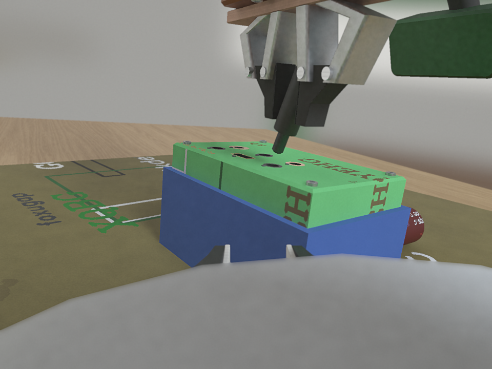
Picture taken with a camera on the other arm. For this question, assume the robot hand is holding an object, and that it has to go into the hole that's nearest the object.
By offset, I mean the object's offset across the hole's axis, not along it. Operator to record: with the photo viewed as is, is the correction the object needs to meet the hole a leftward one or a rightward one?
Leftward
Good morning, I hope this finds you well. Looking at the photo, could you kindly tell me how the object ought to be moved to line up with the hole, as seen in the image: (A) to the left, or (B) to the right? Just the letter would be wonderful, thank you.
A
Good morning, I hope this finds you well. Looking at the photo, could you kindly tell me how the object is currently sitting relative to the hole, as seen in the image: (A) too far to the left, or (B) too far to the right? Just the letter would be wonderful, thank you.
B
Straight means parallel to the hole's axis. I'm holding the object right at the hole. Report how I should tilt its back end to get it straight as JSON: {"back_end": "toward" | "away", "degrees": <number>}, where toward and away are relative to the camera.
{"back_end": "away", "degrees": 15.0}
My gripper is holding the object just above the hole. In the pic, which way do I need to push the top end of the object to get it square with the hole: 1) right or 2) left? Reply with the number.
2
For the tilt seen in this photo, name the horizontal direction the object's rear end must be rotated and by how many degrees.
Left, 12.9°
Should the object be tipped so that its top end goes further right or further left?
left
